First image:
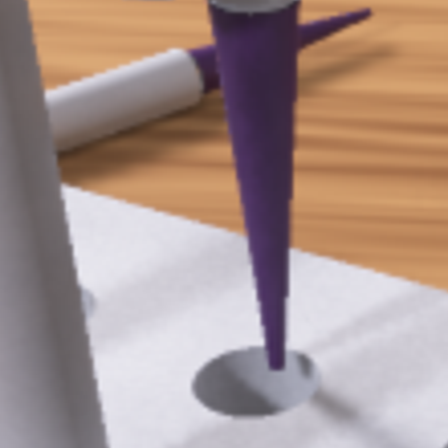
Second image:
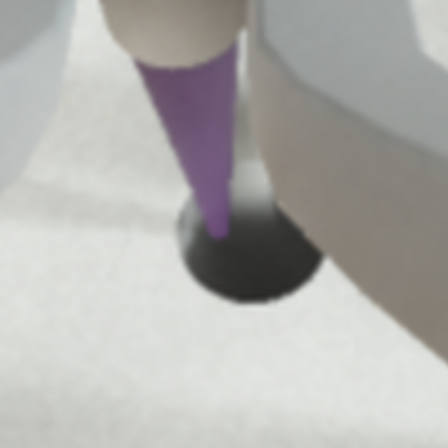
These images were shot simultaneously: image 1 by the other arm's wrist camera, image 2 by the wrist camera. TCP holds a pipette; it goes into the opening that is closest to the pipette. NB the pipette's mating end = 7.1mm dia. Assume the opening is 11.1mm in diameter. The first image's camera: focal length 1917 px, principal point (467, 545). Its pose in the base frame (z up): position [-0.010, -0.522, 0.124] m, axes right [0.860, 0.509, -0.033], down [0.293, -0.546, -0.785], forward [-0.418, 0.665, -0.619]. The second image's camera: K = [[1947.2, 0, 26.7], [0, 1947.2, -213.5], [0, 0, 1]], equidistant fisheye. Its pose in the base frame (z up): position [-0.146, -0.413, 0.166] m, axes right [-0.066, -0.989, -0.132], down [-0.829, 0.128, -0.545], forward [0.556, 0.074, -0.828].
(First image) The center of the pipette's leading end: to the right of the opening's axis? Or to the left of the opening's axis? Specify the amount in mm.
Right, 1.9 mm
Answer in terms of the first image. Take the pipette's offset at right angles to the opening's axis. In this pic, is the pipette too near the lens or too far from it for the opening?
Too far
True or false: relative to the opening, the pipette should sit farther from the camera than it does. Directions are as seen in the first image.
False
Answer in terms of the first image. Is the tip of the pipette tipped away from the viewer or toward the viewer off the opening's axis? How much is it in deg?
Away, 0.4 degrees
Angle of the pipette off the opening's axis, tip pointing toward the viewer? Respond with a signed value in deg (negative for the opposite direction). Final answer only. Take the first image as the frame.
-0.4
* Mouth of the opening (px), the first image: (256, 380)
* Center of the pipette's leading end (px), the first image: (276, 366)
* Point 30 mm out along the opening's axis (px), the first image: (216, 48)
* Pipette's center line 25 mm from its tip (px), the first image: (259, 96)
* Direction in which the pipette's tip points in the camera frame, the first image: [-0.01, 0.78, 0.62]
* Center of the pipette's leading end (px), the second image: (218, 229)
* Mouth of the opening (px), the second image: (253, 231)
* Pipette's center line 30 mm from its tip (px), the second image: (183, 35)
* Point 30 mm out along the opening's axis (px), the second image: (239, 53)
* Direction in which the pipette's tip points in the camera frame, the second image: [0.15, 0.57, 0.81]
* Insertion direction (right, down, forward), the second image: [0.13, 0.54, 0.83]
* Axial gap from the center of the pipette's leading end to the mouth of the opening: 0.2 mm
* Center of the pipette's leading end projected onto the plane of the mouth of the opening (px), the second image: (218, 230)
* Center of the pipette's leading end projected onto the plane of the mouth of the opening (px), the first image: (277, 368)
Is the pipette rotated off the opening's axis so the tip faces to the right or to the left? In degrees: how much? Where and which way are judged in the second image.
Right, 1.2 degrees
